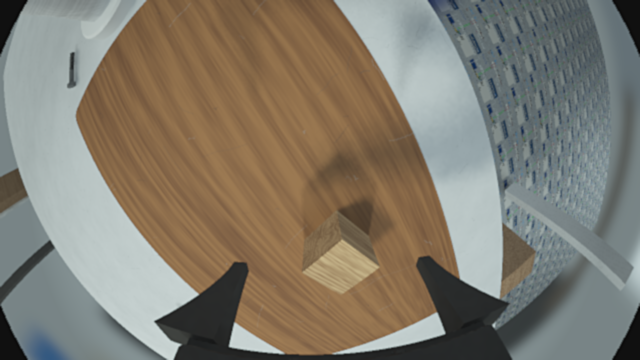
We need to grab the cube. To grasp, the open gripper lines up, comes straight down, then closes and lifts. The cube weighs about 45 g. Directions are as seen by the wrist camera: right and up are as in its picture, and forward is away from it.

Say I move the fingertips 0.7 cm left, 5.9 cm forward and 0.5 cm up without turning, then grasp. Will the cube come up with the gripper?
No.
